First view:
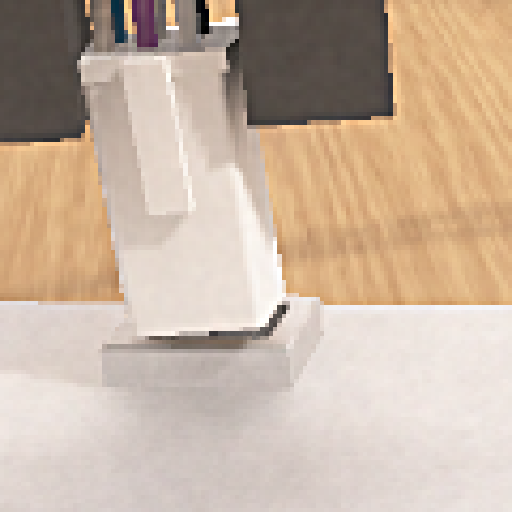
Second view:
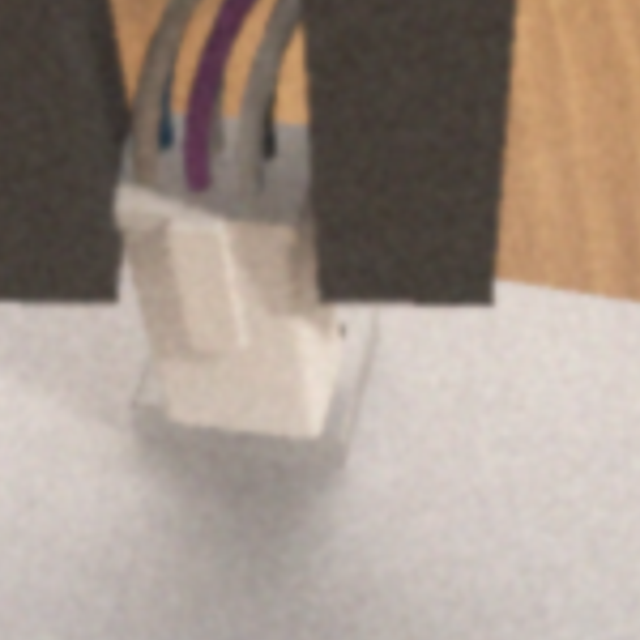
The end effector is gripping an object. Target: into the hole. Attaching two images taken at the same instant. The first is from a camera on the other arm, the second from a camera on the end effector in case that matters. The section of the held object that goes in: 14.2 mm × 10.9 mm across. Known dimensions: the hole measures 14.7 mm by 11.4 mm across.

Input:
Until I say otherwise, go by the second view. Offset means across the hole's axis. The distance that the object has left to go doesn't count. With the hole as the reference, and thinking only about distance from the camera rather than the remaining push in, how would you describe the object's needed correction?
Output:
Further from the camera

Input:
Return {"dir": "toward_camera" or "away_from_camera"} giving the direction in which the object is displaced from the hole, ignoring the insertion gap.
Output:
{"dir": "toward_camera"}

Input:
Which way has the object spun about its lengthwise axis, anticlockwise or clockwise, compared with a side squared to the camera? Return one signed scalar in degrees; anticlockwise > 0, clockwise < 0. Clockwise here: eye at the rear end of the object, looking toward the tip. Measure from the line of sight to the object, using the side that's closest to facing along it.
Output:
-22.0

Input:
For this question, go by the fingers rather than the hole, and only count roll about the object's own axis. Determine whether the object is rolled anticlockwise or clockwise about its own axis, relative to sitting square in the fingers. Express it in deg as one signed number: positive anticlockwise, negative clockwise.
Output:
-10.7

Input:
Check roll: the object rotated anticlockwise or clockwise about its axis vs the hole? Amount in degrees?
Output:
anticlockwise, 0.3°

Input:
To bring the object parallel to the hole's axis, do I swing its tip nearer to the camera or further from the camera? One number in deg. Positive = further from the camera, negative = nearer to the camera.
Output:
1.2
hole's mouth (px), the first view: (213, 319)
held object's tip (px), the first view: (209, 315)
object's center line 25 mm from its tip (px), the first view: (164, 66)
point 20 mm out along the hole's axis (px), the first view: (193, 127)
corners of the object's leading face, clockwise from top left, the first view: (157, 303), (287, 293), (264, 329), (129, 338)
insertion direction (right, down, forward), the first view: [0.04, 0.87, 0.49]
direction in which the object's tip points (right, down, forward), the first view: [0.11, 0.87, 0.48]
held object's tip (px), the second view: (255, 384)
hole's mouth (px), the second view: (258, 354)
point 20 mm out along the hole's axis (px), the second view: (248, 204)
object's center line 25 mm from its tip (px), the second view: (218, 187)
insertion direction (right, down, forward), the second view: [-0.03, 0.64, 0.77]
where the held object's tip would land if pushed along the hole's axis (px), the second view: (256, 400)
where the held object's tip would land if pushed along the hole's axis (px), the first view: (211, 337)

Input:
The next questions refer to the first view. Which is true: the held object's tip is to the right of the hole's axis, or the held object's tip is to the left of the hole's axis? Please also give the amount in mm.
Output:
0 mm

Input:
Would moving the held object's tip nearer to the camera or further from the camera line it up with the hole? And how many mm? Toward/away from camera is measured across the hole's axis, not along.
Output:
further, 5 mm

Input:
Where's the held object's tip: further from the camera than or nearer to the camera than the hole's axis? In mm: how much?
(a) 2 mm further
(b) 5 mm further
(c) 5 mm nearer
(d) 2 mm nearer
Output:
c
